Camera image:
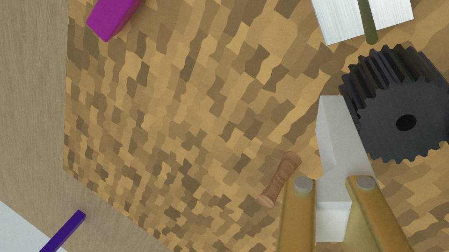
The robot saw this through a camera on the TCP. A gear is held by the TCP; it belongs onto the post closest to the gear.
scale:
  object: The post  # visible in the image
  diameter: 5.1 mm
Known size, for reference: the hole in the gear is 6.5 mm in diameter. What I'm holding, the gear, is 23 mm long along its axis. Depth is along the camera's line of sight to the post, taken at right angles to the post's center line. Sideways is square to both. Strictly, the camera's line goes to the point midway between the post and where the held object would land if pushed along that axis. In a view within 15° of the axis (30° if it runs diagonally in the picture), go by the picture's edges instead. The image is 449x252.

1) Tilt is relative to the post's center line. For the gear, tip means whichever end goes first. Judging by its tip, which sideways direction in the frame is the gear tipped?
Left

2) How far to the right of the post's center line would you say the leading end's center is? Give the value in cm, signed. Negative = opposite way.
0.05

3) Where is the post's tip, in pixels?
[372, 39]

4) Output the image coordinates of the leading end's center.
[385, 87]

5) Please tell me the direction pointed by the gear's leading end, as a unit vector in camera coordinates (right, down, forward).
[0.00, -0.57, 0.82]

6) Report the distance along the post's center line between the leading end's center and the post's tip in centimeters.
4.00 cm

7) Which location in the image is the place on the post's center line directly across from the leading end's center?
[384, 87]

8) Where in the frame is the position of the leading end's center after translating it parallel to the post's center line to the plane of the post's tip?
[373, 38]
